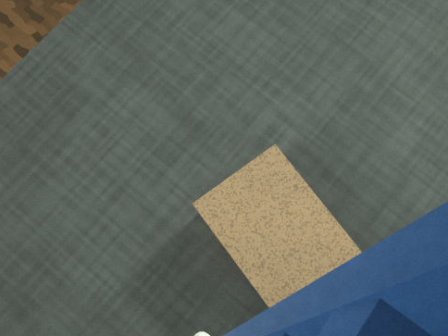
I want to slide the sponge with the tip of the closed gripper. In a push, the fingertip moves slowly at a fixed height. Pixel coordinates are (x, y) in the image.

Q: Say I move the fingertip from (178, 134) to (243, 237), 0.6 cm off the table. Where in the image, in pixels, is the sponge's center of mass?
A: (281, 238)

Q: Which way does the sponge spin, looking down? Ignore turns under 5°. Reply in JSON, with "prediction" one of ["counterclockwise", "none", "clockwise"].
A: {"prediction": "counterclockwise"}
